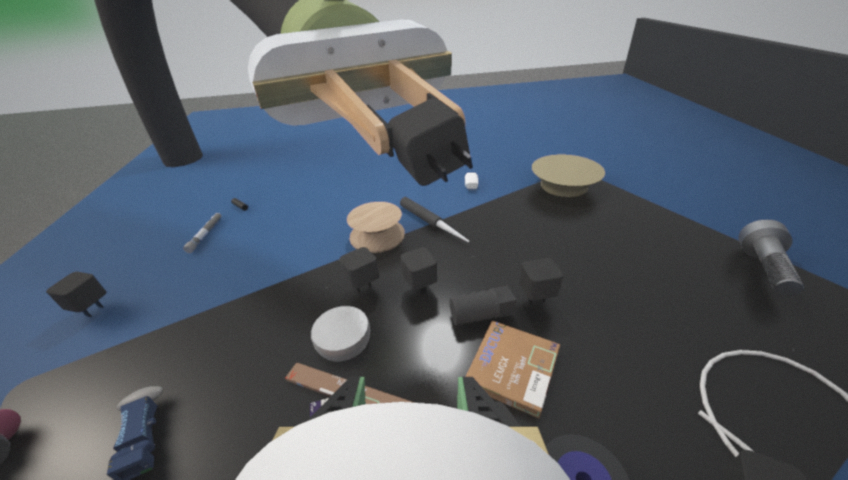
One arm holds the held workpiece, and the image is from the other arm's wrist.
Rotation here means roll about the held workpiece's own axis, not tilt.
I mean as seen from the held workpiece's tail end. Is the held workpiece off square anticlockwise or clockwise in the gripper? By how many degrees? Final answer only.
15.0° clockwise
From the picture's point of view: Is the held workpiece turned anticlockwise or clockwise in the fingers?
Anticlockwise
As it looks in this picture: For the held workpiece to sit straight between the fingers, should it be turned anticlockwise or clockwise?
Clockwise
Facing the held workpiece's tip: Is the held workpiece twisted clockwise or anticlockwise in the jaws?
Anticlockwise
